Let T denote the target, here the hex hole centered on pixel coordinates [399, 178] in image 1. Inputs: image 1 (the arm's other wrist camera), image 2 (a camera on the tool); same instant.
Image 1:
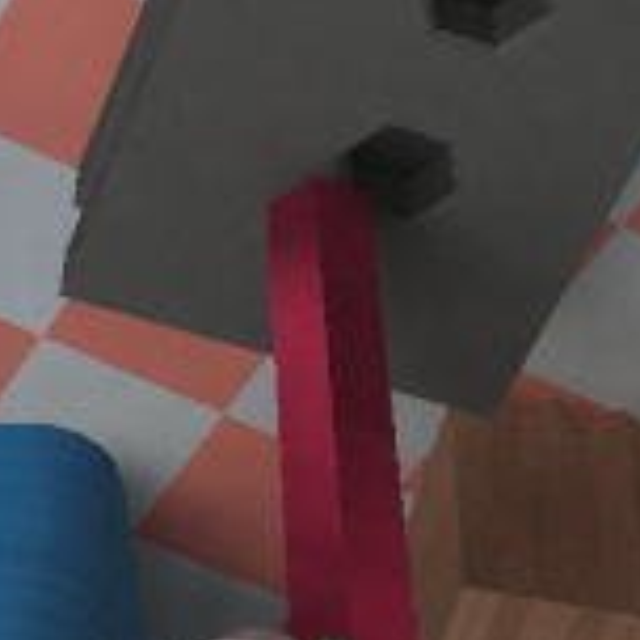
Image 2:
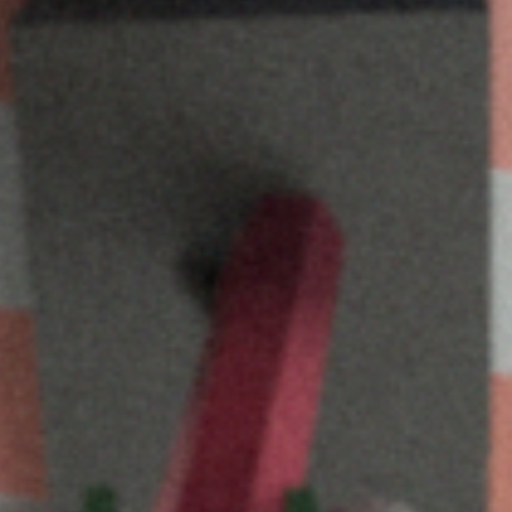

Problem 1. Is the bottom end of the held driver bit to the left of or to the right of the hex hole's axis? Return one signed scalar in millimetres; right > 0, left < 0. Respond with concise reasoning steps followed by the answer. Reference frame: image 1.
Leading end at [319, 216], hex hole at [399, 178]
Gap along the axis ≈ 2.0 mm
Pushed straight in, it lands at [320, 195]
Its miss has a component of 79.5 px left
Scale that way ≈ 15.52 px/mm
Offset = 79.5 / 15.52 = 5.1 mm
=> -5.1

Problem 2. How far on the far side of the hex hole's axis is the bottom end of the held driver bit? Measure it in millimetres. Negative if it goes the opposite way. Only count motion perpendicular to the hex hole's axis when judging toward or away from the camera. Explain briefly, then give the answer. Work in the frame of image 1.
Image 1: leading end at [319, 216], hex hole at [399, 178]
Image 2: leading end at [291, 236], hex hole at [230, 271]
Let g be the gap along the axis, d the offset away from image 1's camera, and s the offset to the right in image 1
s ≈ -5.1 mm
In image 1 it looks 2.3 mm out along the axis: 0.64 g + 0.77 d + 0.02 s = 2.3
In image 2 it looks -2.8 mm out along the axis: 0.37 g - 0.8 d + 0.47 s = -2.8
Solving: g = 2.0 mm, d = 1.4 mm
=> 1.4

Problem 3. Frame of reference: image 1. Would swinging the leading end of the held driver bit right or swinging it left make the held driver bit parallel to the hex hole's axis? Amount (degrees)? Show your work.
Leading end at [319, 216]
30 mm back along its center line: [351, 595]
If it were straight, that would be at [314, 593]
The difference has a component of 36.6 px right
At about 18.92 px/mm, that's 36.6 / 18.92 = 1.9 mm
Its tail end leans asin(1.9 / 30) = 4° that way, so its leading end points left
=> Right, 4°

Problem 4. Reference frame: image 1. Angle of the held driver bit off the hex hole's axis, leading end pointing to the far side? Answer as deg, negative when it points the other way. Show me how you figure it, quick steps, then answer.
Leading end at [319, 216]
30 mm back along its center line: [351, 595]
If it were straight, that would be at [314, 593]
The difference has a component of 3.3 px to the far side
At about 12.97 px/mm, that's 3.3 / 12.97 = 0.3 mm
Its tail end leans asin(0.3 / 30) = 1° that way, so its leading end points to the near side
=> -1
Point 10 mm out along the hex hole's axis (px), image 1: [402, 285]
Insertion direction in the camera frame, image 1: [0.03, -0.53, 0.85]
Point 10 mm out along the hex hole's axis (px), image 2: [223, 328]
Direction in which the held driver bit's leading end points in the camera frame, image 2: [0.11, -0.48, 0.87]
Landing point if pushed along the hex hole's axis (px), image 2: [292, 226]
